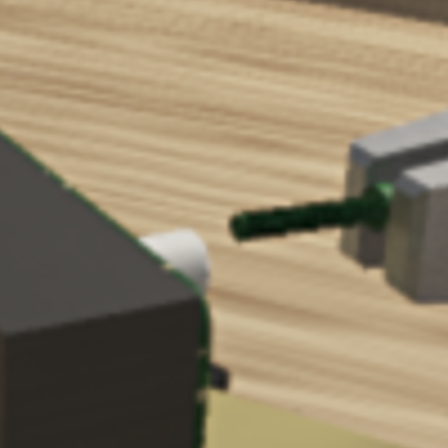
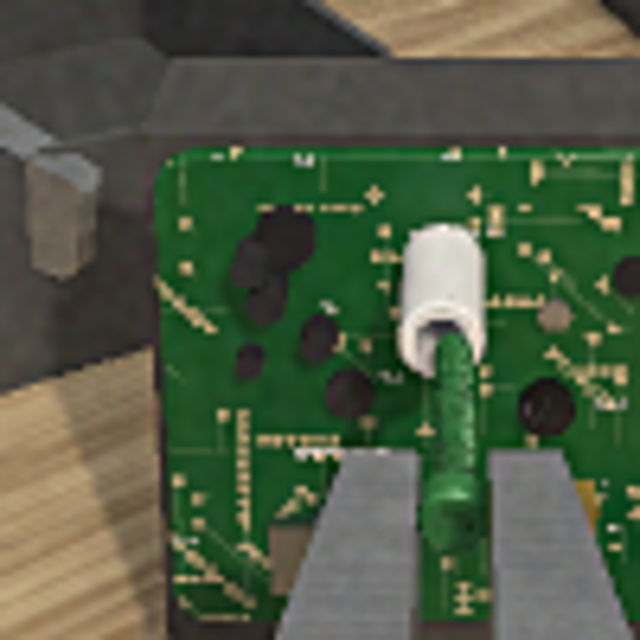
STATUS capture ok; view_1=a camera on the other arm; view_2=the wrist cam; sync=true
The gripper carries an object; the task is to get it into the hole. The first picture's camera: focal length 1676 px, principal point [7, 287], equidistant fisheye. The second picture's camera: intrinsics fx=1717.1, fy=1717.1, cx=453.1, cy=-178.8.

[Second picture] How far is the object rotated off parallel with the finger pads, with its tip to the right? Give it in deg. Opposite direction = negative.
0

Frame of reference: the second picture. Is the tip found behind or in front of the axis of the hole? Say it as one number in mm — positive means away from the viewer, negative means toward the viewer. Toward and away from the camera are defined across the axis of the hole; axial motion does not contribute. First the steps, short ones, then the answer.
The second picture: tip at [453, 350], hole at [441, 343]
The first picture: tip at [236, 227], hole at [194, 264]
Let g be the gap along the axis, d the offset away from the second picture's camera, and s the offset to the right in the second picture
s ≈ 1.2 mm
In the second picture it looks 0.6 mm out along the axis: 0.53 g + 0.85 d - 0.01 s = 0.6
In the first picture it looks 6.0 mm out along the axis: 0.88 g - 0.22 d - 0.42 s = 6.0
Solving: g = 6.5 mm, d = -3.4 mm
Answer: -3.4
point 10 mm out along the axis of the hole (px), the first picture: [263, 251]
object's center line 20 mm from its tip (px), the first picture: [366, 210]
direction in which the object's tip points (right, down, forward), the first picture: [-0.91, 0.13, -0.39]
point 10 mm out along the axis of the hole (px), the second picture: [440, 402]
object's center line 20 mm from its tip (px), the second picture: [453, 490]
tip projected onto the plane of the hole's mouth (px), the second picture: [453, 313]
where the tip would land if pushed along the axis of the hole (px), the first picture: [191, 235]
